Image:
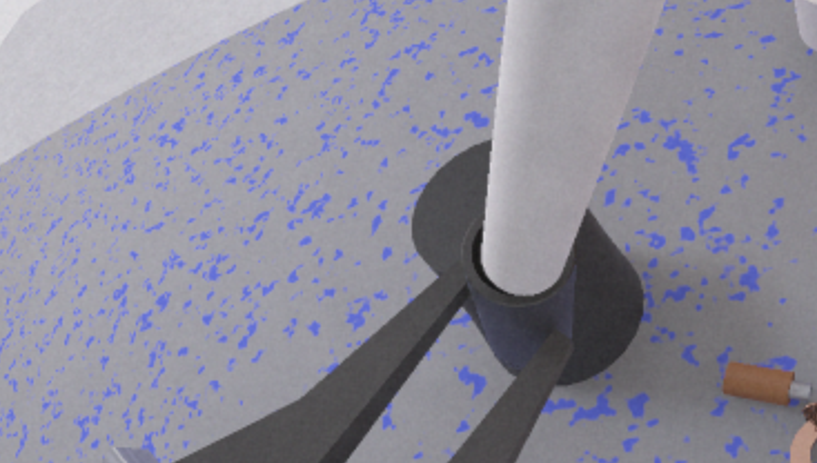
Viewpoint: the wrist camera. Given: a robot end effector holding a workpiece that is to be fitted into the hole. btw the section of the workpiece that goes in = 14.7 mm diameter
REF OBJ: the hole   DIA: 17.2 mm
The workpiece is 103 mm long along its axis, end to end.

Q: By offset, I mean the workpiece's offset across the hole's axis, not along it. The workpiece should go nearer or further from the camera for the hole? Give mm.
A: Further, 2 mm.
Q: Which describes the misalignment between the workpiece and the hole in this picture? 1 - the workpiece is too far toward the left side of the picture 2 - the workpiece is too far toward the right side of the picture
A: 2
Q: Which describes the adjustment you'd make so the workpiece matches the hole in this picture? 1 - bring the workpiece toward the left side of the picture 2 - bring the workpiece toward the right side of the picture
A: 1
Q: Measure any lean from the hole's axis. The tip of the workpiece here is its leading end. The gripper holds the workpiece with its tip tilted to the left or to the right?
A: The tip is tilted to the left.
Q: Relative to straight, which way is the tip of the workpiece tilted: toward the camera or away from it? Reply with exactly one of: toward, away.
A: away
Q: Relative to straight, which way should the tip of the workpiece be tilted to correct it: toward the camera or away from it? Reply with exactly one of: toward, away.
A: toward
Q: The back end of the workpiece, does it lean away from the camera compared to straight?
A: No
